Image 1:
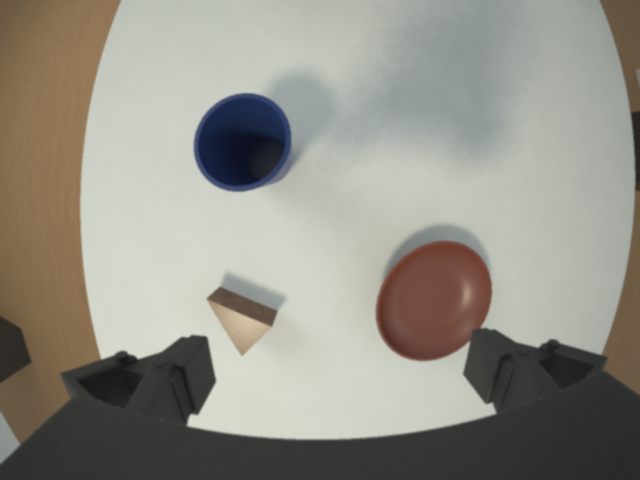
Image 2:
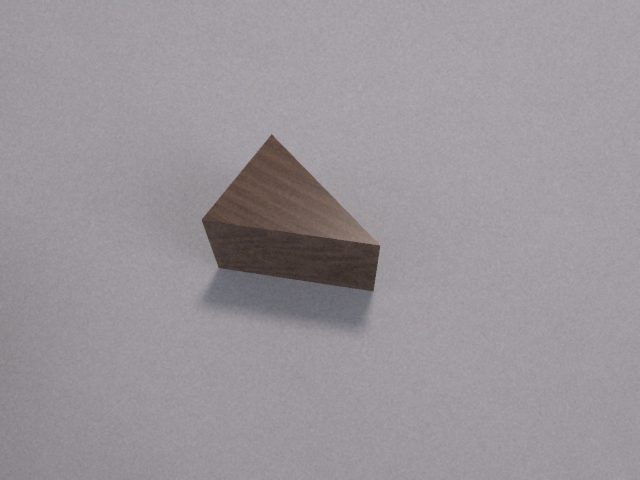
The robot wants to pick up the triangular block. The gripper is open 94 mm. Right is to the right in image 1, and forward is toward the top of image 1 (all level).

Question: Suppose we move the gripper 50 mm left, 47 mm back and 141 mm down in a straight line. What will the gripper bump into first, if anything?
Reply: Nothing
